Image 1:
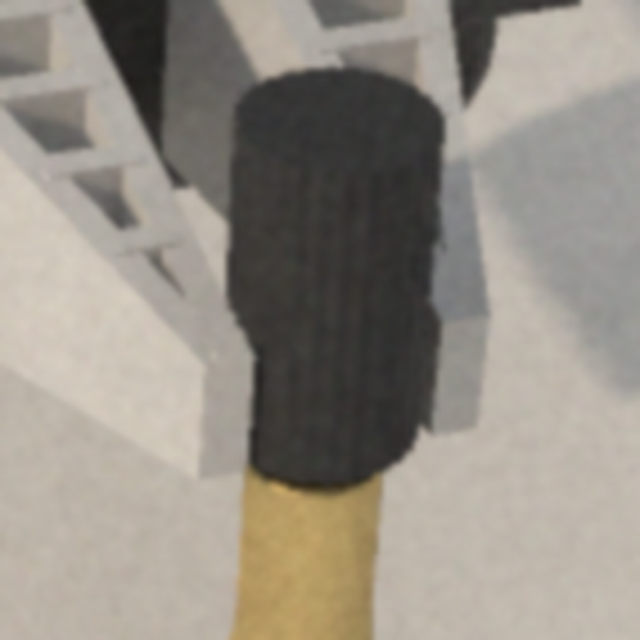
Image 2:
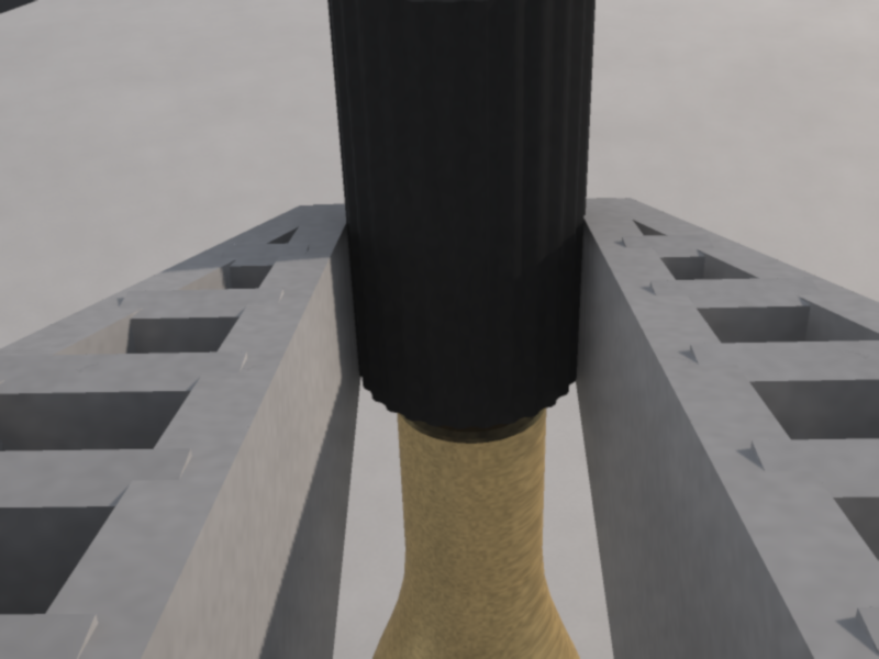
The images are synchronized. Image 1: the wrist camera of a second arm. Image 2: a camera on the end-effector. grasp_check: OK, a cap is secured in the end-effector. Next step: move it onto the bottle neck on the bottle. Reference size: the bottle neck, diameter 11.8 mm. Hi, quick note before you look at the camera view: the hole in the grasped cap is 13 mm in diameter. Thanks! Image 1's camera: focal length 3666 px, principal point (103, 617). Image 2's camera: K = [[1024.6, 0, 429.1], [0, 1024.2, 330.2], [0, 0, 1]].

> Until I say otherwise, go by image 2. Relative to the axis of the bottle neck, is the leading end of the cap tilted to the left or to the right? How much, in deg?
Right, 0.1 deg
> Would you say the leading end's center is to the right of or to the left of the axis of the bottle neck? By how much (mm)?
Left, 0.2 mm
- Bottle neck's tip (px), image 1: (314, 454)
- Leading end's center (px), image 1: (318, 425)
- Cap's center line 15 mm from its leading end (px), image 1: (329, 272)
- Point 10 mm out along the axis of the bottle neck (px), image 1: (321, 354)
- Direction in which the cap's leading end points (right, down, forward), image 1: [-0.02, 0.79, 0.61]
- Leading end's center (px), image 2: (468, 363)
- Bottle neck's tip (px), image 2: (471, 395)
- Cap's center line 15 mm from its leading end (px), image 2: (464, 181)
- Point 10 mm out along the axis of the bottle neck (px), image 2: (469, 282)
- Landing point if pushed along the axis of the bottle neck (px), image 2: (468, 395)
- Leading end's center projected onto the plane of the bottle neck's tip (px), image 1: (316, 454)
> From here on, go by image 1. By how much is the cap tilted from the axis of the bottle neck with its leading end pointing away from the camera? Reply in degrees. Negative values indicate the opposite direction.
-0.1
